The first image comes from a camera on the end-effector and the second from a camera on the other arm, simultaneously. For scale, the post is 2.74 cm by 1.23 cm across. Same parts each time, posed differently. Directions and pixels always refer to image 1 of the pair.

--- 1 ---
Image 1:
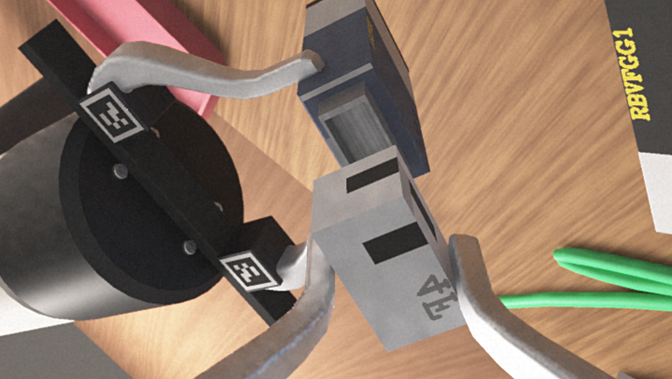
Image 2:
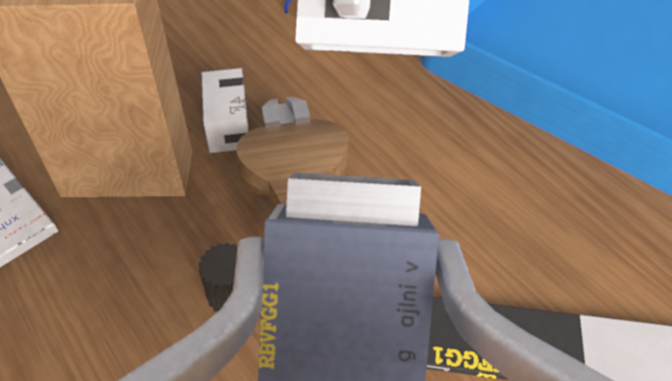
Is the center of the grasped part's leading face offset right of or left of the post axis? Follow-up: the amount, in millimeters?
Right, 3.3 mm
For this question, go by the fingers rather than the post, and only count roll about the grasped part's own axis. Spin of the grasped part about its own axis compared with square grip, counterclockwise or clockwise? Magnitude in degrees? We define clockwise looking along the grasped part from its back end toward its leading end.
Counterclockwise, 29°
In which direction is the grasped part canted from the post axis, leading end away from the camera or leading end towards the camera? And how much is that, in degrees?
0°
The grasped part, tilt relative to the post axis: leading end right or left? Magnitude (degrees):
0°
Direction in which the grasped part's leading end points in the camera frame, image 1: [0.00, -0.54, 0.84]

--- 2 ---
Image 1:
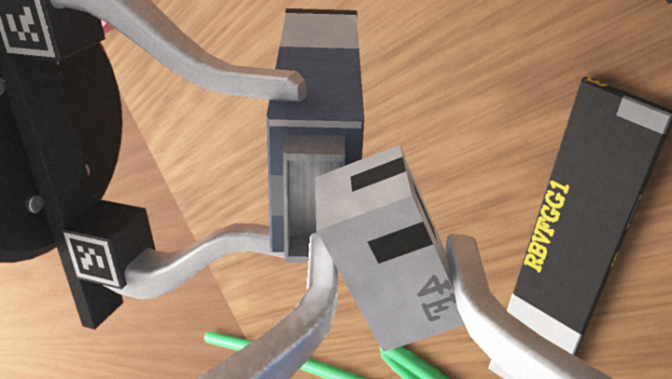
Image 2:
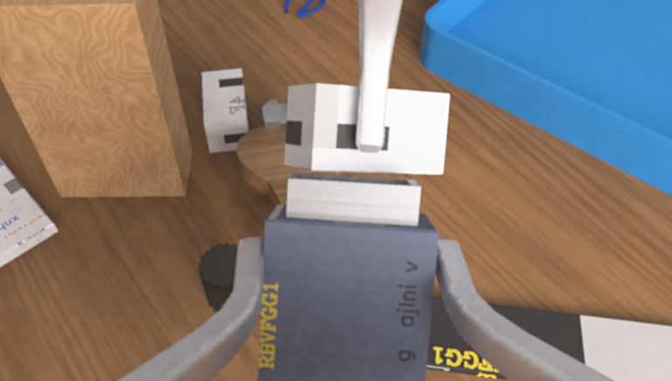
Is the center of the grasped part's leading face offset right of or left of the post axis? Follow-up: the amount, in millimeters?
Right, 15.3 mm
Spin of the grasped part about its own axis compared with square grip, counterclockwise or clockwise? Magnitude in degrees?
Counterclockwise, 25°
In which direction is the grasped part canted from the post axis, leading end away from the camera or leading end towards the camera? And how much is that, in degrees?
0°
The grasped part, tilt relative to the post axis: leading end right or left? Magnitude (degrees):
Left, 2°
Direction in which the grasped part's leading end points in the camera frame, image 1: [-0.04, -0.54, 0.84]

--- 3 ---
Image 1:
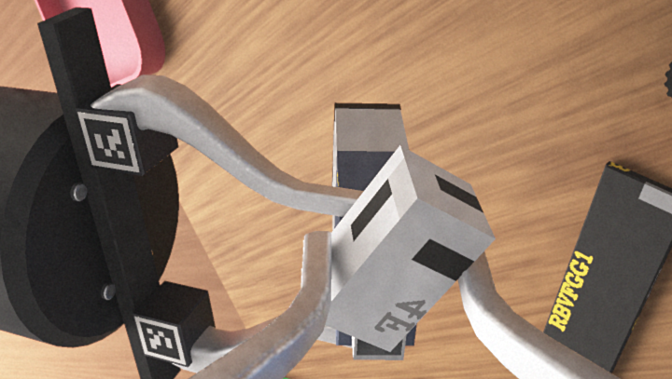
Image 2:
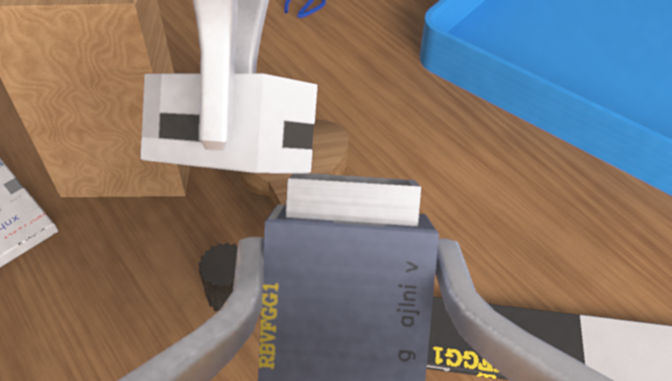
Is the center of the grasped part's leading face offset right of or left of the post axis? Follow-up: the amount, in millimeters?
Right, 3.9 mm
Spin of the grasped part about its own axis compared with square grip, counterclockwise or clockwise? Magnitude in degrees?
Clockwise, 32°
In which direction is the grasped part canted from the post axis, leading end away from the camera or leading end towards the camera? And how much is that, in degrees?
Towards, 1°
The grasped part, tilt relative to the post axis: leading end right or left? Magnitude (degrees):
Left, 4°
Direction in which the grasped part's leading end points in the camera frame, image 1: [-0.09, -0.55, 0.83]

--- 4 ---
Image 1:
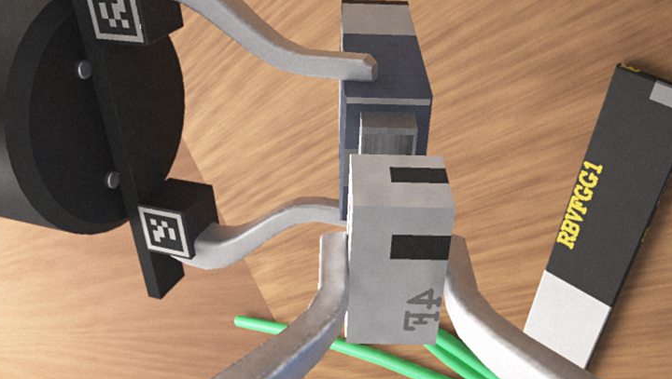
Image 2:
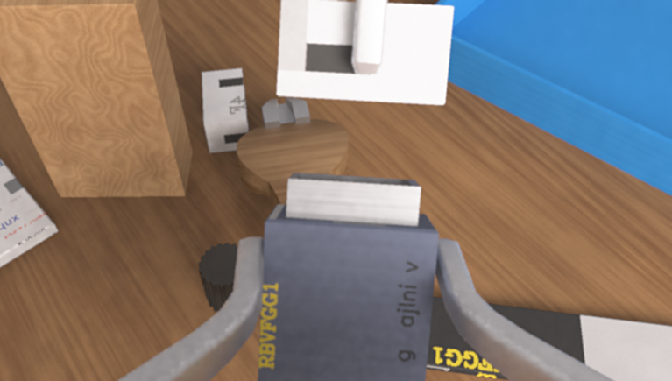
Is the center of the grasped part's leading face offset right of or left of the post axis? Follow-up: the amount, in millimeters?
0.0 mm
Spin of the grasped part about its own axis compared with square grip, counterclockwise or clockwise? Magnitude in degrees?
0°
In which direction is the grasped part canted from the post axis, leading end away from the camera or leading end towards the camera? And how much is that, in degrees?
0°
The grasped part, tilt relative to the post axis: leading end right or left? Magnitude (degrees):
0°
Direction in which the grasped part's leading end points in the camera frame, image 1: [0.00, -0.54, 0.84]
